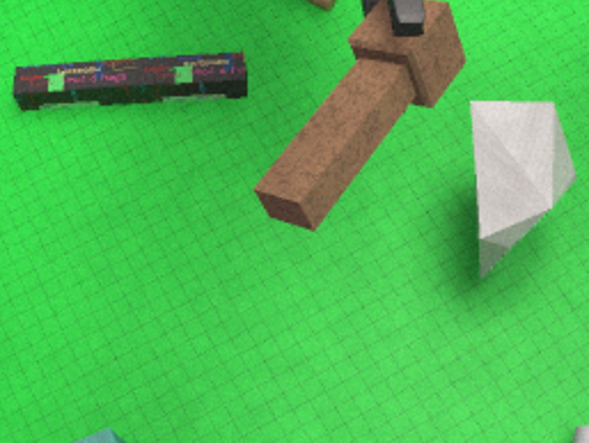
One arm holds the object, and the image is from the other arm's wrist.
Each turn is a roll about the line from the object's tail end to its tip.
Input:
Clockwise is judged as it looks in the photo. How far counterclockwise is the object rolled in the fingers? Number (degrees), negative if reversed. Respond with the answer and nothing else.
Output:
24.4
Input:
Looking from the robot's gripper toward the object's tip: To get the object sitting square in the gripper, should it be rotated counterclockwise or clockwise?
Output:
Counterclockwise
